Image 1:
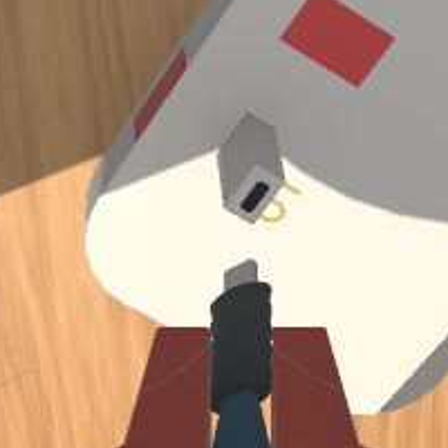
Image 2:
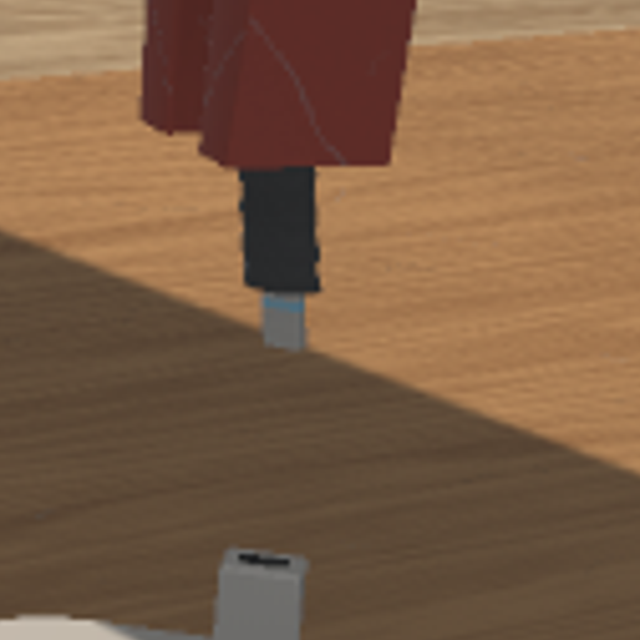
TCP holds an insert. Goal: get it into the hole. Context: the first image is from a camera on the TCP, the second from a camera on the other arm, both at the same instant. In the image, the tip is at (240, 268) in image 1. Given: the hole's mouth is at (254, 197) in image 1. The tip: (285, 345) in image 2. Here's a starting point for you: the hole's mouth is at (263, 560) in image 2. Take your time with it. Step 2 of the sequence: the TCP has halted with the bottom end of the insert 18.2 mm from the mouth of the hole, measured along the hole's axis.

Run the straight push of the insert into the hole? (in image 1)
No. Tilt the insert's tail end 5° right and 6° toward the camera, pivoting on its tip. Turn it 24° counterclockwise, as seen from its tail end. Shift the insert 3 mm right and 2 mm away from the camera. Then guide it straight in.
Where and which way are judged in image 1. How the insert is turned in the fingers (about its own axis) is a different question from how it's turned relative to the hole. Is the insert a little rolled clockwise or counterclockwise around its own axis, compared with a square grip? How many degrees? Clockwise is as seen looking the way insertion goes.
31° counterclockwise
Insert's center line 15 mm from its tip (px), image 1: (240, 362)
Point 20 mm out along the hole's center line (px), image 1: (270, 290)
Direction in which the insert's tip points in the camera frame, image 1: [0.03, -0.72, 0.69]
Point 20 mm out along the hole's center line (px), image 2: (284, 340)
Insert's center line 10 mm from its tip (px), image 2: (279, 231)
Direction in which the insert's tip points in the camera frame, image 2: [0.05, 0.95, 0.30]
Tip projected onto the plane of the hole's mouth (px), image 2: (266, 542)
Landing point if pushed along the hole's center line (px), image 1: (228, 184)
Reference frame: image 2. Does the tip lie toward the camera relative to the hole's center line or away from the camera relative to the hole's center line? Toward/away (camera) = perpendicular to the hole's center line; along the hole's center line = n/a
Away
